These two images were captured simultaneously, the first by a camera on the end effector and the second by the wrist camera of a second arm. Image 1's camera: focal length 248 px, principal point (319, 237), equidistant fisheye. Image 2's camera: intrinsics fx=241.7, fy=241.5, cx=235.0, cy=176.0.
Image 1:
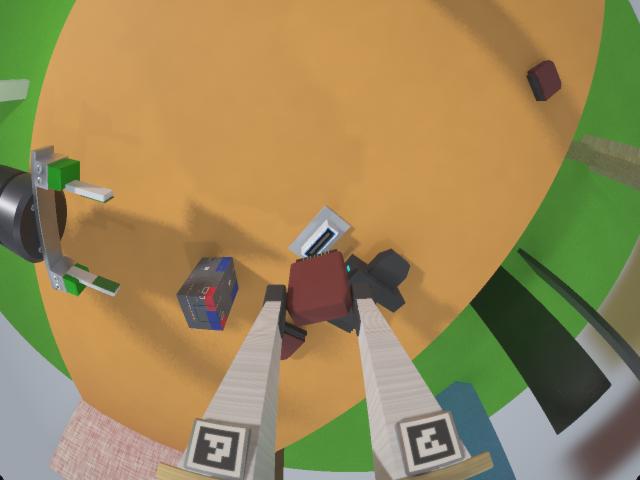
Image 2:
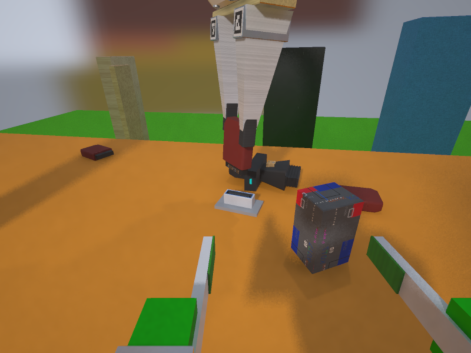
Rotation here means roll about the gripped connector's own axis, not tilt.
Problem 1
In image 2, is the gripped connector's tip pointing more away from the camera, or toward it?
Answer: away

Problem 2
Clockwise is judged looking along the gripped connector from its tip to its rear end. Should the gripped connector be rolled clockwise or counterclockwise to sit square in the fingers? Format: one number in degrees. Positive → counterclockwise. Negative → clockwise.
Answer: 16
